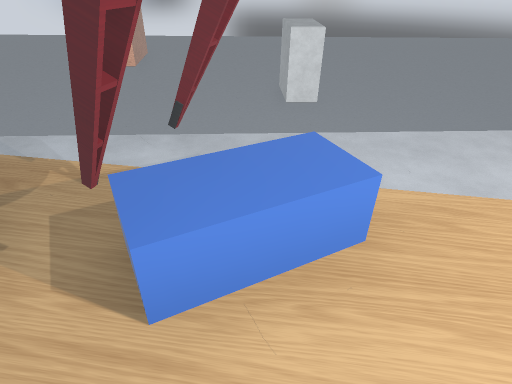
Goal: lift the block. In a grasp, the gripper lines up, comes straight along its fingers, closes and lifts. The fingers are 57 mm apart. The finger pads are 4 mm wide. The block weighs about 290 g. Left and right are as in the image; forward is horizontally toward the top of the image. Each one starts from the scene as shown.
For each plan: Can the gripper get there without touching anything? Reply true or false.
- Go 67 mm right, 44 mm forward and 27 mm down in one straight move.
false
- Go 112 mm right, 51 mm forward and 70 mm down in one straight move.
false
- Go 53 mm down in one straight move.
false
